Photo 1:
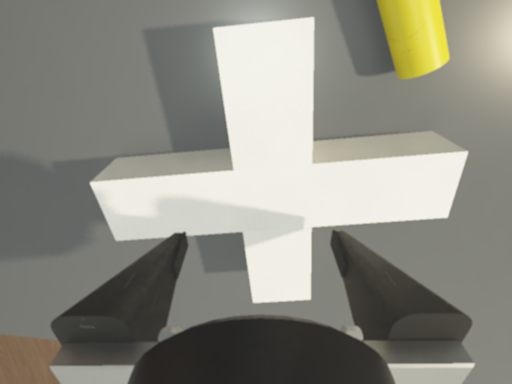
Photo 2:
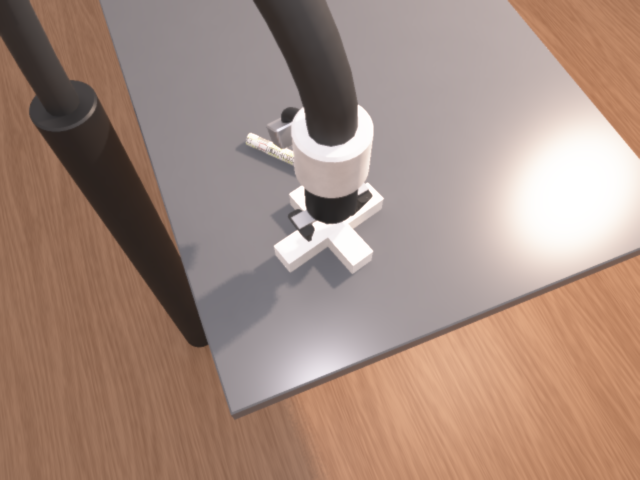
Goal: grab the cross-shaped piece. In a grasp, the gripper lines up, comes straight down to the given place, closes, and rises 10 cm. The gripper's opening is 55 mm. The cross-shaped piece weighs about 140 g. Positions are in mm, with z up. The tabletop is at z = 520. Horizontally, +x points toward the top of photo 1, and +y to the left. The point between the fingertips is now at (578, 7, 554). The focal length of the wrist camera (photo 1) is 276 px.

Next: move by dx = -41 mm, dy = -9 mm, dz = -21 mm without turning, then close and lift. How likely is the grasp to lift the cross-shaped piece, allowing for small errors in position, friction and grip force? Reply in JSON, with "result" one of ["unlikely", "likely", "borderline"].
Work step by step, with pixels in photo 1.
Open fingertips: (223, 274) and (328, 273)
Their height above the table: 13 mm
Way in: clear.
The fingers overlap it by 10 mm from their tips.
Width at the pads: 29 mm
Once gripped, the pads press on it head-on.
Weight: about 140 g
Center of mass: (273, 186), 52 mm horizontally from the middle of where it's gripped
The pads can hold that.
Answer: {"result": "likely"}
